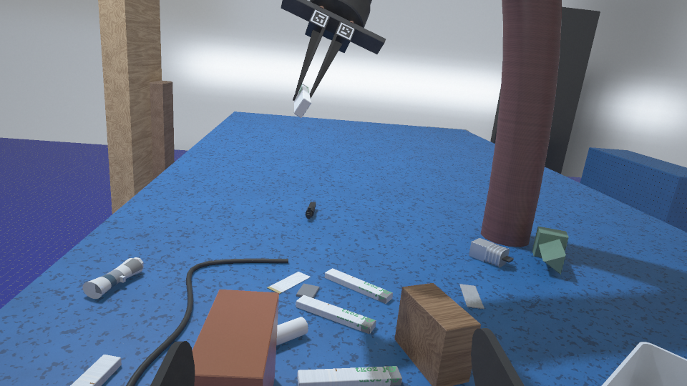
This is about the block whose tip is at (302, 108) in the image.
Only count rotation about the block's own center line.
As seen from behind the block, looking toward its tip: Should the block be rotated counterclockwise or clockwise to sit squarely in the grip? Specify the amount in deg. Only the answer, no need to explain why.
10.7° clockwise
